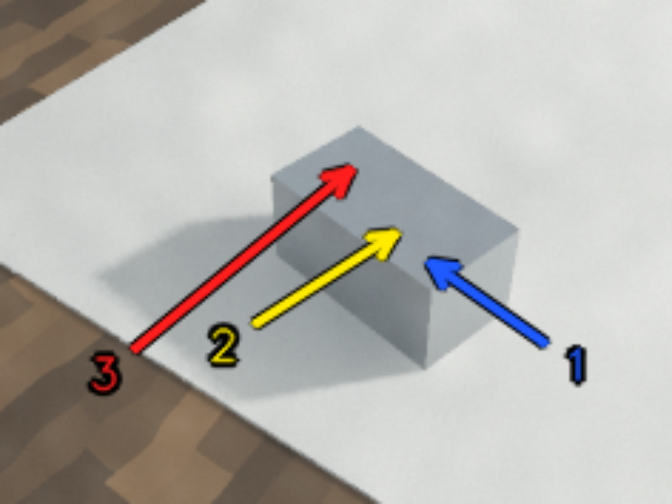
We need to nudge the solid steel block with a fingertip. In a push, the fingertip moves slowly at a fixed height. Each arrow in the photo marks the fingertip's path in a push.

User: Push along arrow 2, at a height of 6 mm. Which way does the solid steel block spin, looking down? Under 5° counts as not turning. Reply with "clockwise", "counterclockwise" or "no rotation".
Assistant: clockwise
